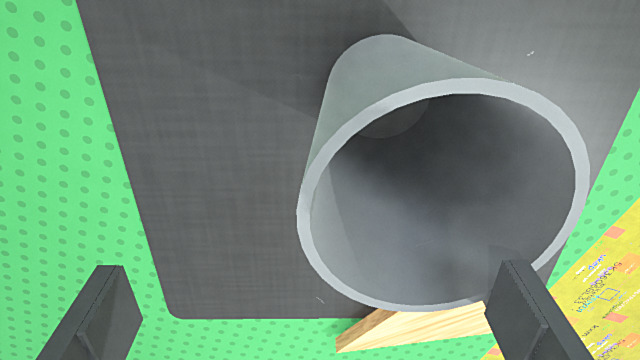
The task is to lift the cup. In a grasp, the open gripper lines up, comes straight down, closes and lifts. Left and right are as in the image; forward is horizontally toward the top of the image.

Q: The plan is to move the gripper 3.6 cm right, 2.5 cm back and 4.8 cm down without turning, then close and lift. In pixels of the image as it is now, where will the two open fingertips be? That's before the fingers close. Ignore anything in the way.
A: (273, 245) and (515, 242)

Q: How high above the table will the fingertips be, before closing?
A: 5.7 cm

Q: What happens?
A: A finger catches its edge, and pushes it aside.

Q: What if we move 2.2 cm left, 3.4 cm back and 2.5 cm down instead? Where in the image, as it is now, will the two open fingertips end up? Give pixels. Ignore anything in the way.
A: (127, 302) and (393, 298)
